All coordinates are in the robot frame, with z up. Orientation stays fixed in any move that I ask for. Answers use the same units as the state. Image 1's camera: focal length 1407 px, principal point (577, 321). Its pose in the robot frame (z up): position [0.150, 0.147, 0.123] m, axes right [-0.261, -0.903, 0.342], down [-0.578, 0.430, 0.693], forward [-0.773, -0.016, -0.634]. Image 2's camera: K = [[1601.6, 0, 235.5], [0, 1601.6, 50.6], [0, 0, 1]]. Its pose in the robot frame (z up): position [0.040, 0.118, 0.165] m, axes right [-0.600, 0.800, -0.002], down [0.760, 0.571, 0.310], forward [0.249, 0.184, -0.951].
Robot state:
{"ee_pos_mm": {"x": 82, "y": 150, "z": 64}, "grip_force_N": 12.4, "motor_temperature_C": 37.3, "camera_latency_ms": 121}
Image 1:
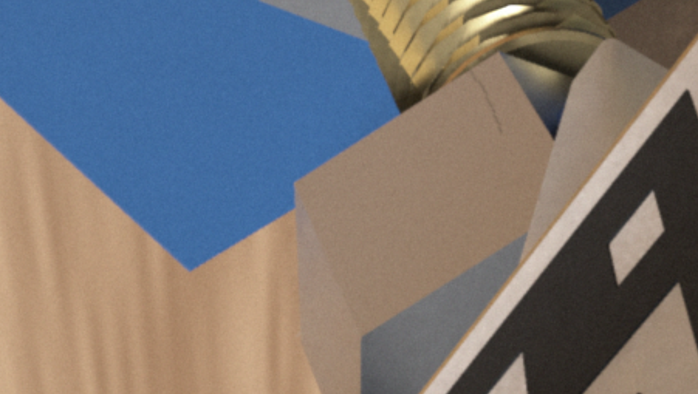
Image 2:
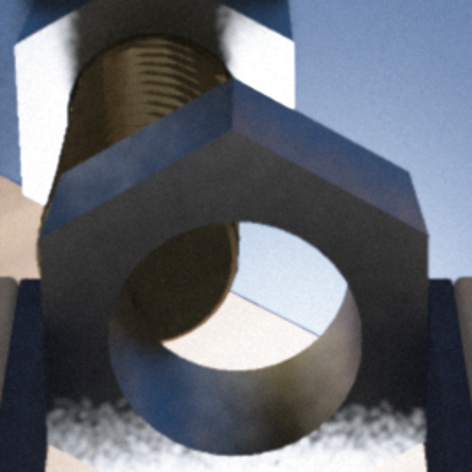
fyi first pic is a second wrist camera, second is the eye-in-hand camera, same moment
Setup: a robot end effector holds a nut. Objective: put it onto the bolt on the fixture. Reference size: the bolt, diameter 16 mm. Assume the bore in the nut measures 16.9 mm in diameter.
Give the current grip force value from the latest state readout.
12.4 N

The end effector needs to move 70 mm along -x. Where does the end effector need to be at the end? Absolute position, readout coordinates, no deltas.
{"x": 12, "y": 150, "z": 64}

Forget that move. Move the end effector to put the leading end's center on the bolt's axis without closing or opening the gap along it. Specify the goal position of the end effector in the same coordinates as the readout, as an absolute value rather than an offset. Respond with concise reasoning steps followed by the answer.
Now at {"x": 82, "y": 150, "z": 64}
Move by {"x": 4, "y": -6, "z": 0}
x: 82 + 4 = 86
y: 150 - 6 = 144
z: 64 + 0 = 64
Answer: {"x": 86, "y": 144, "z": 64}
